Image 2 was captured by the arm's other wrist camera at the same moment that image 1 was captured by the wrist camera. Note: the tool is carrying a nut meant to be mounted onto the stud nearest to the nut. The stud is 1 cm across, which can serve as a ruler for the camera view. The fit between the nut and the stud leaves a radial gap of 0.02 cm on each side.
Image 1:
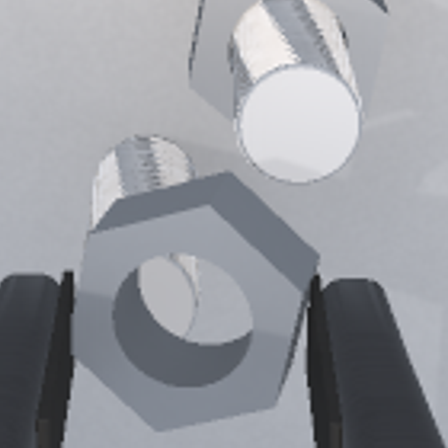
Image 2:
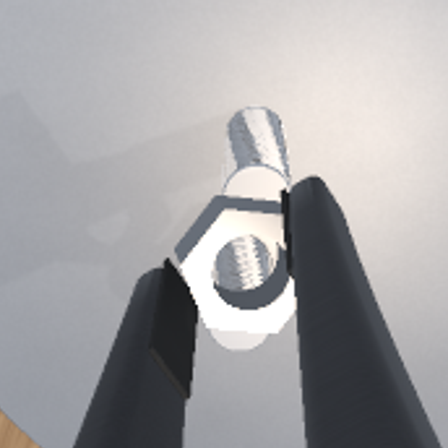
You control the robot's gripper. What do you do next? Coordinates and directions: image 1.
Tilt the nut's tail end 11.3° right, pivoting on its leading end. Shift the nut 5.2 mm left and 4.3 mm away from the camera. Then guide it straight on.
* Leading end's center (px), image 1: (205, 281)
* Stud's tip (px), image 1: (137, 305)
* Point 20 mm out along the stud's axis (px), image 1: (128, 410)
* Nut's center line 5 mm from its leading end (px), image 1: (191, 304)
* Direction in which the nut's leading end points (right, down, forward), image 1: [0.22, -0.38, 0.90]
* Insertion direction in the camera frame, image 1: [0.02, -0.39, 0.92]
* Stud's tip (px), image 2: (256, 197)
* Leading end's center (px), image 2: (240, 254)
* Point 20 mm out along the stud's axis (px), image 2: (258, 251)
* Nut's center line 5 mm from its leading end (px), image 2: (246, 265)
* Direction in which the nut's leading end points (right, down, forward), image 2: [-0.15, -0.28, 0.95]
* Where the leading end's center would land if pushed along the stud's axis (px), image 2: (240, 240)
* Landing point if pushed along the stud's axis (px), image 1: (205, 257)
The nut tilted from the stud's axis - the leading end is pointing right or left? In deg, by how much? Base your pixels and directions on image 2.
Left, 9.6°
